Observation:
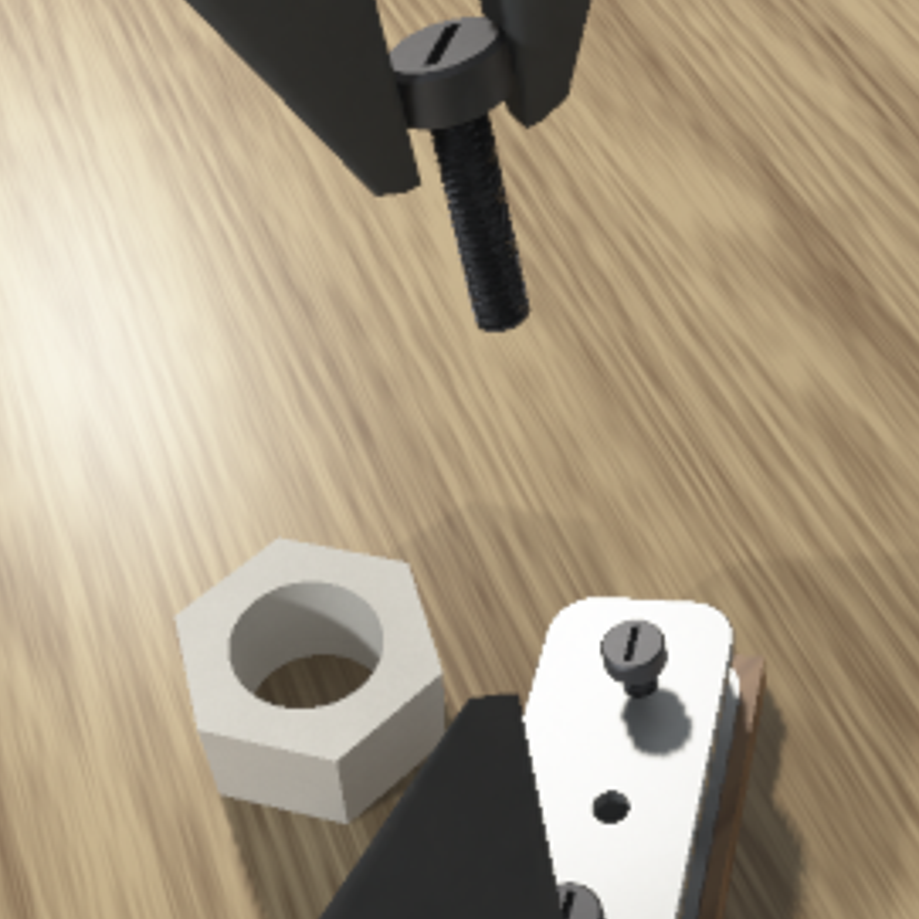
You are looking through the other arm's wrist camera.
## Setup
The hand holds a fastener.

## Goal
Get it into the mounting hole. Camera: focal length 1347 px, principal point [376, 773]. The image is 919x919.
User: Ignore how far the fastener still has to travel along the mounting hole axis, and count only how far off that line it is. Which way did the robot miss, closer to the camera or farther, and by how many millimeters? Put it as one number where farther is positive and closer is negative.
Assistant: -5 mm
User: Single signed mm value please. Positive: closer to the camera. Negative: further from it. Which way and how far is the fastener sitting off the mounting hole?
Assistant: 5
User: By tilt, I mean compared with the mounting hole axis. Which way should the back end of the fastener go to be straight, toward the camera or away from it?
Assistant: Toward the camera, by 6°.
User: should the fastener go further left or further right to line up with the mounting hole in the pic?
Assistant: further left
